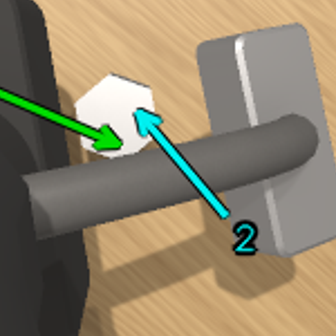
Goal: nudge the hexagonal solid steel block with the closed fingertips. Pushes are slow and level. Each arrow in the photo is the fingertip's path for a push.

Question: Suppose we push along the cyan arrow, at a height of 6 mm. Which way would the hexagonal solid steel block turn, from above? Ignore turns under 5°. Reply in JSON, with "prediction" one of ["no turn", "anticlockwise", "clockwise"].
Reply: {"prediction": "anticlockwise"}
